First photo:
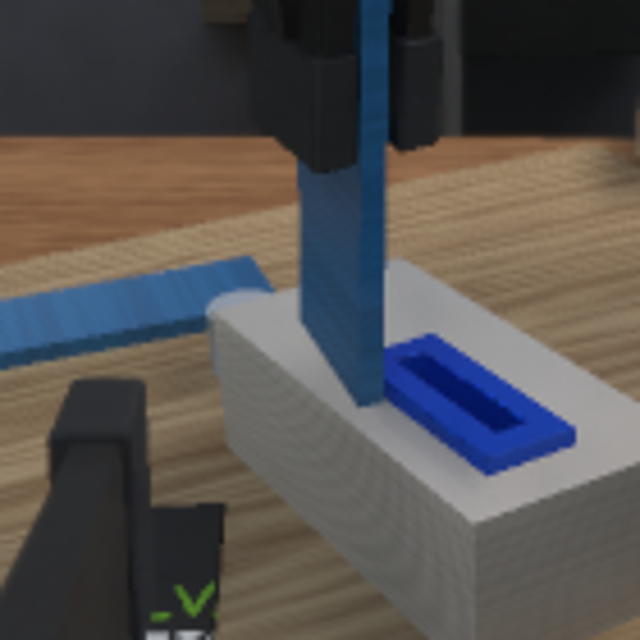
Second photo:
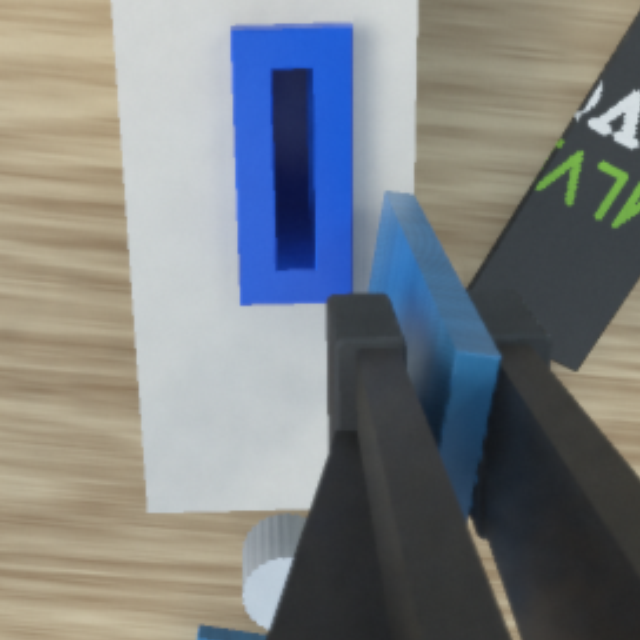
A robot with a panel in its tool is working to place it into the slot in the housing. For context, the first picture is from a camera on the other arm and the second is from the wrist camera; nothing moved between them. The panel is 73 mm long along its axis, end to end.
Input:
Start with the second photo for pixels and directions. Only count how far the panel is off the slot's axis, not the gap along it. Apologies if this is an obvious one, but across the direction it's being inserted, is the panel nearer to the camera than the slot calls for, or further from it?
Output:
further
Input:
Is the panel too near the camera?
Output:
No
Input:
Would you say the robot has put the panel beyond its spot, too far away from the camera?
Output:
Yes
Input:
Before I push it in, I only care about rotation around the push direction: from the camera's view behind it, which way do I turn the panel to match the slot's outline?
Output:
Counterclockwise
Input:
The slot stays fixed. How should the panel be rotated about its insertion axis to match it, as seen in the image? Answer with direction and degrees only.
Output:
counterclockwise 9.4 degrees
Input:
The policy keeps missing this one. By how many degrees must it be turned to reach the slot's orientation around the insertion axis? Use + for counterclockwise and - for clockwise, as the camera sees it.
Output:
9.4°
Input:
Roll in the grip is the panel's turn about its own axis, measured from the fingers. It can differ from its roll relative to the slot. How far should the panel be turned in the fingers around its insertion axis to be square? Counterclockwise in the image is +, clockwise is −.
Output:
9.4°
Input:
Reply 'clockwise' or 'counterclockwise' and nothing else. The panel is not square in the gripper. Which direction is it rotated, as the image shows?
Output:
clockwise
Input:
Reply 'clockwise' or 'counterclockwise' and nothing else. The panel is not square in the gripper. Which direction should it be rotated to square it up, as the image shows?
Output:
counterclockwise
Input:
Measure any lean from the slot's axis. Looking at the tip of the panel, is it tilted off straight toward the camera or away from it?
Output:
Away
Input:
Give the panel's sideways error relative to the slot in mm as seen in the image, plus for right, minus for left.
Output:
+10 mm
